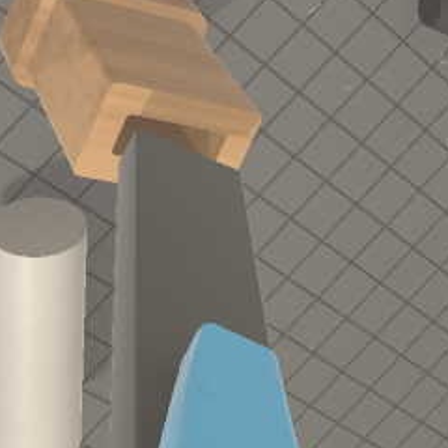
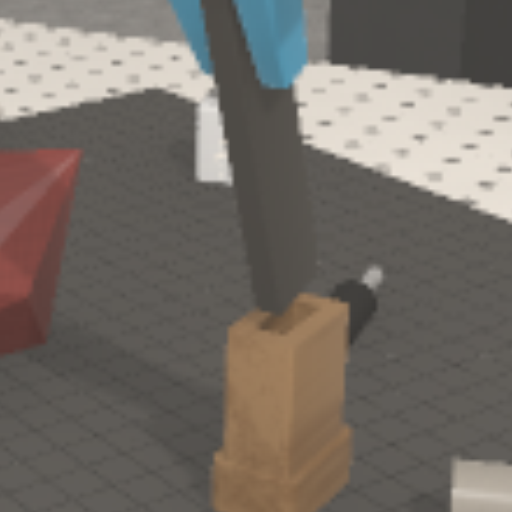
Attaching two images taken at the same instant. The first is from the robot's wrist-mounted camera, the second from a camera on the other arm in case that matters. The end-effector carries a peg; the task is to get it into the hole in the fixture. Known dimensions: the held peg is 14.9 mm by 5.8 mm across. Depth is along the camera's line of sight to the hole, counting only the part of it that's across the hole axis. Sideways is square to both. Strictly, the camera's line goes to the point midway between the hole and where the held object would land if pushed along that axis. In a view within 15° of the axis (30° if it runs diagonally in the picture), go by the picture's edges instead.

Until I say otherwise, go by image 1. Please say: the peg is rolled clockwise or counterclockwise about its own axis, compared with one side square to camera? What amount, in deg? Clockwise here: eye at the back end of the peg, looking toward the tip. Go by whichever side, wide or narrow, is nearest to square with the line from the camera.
clockwise, 30 deg
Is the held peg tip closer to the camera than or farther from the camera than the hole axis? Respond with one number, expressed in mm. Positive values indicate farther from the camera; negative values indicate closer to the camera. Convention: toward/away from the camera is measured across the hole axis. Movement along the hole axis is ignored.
-0.6
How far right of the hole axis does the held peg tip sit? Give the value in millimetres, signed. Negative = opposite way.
-0.5
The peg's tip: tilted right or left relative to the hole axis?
right
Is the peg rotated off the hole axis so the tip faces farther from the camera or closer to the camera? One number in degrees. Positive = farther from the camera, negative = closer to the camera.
15
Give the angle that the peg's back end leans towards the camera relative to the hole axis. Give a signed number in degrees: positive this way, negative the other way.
15
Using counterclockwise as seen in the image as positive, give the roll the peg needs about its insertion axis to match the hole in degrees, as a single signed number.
3
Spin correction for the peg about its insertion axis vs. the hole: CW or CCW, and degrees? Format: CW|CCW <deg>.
CCW 3
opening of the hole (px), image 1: x=170, y=144
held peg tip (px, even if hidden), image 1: x=179, y=167
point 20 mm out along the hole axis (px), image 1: x=224, y=233
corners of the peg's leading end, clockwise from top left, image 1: x=138, y=130, x=237, y=172, x=220, y=203, x=121, y=162
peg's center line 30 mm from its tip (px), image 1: x=189, y=297
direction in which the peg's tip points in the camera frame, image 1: [-0.09, -0.26, 0.96]
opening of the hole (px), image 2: x=288, y=317
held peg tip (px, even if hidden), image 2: x=288, y=289
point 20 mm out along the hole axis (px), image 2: x=293, y=216
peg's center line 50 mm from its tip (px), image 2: x=251, y=61
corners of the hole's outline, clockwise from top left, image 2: x=254, y=327, x=293, y=299, x=322, y=306, x=284, y=335
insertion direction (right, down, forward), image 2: [0.03, 0.92, 0.39]
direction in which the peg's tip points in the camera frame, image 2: [0.23, 0.76, 0.60]
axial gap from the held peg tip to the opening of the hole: 5.9 mm
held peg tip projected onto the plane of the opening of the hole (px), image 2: x=287, y=318
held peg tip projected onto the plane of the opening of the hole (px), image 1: x=165, y=143
